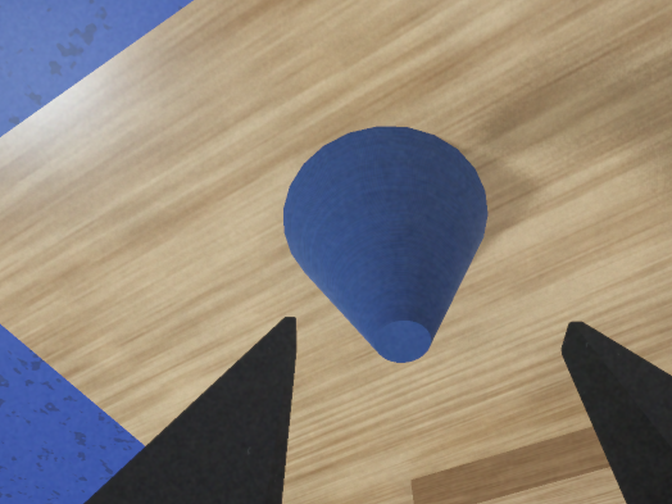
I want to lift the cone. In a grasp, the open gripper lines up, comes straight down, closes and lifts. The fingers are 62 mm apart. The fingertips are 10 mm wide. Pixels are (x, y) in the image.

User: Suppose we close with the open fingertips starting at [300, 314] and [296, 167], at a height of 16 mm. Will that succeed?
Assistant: No.
